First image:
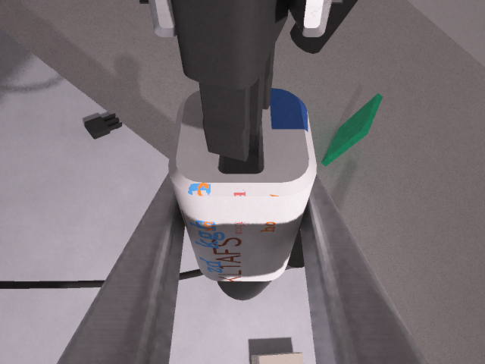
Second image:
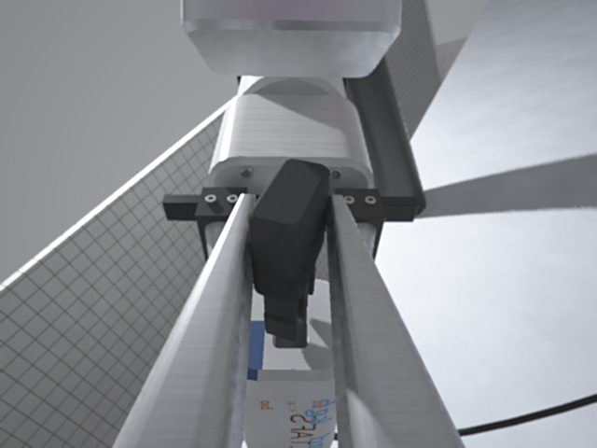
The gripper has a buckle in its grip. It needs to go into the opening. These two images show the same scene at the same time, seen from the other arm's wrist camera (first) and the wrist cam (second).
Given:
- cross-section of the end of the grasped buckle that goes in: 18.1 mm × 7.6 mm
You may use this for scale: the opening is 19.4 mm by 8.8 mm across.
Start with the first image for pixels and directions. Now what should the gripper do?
Roll the buckle 19° anticlockwise, as seen from its rear end. Then push it straight in.

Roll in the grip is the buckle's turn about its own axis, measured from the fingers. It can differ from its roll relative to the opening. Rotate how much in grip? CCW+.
+19°

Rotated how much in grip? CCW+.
-19°

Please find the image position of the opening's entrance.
(241, 135)

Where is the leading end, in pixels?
(240, 126)

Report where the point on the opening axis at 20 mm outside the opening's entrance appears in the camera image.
(240, 43)

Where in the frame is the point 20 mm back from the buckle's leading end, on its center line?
(240, 28)

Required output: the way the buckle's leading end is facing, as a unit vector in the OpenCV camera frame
[0.00, 0.58, 0.82]

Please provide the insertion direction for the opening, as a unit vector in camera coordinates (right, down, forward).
[0.00, 0.58, 0.82]

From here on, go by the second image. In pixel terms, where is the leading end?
(291, 310)

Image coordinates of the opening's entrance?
(290, 314)

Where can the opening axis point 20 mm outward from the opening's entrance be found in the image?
(291, 261)

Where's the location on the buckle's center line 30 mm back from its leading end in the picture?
(291, 220)

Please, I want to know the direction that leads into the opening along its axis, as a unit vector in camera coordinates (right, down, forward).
[-0.02, 0.76, 0.65]

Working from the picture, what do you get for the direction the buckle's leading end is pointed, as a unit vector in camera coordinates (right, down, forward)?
[-0.02, 0.76, 0.65]

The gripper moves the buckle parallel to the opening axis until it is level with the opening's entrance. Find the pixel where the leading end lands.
(291, 315)

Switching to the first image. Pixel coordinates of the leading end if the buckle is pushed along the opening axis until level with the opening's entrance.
(240, 134)

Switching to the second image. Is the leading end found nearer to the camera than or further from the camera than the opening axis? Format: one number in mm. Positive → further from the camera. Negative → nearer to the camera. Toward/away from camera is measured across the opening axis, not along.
0
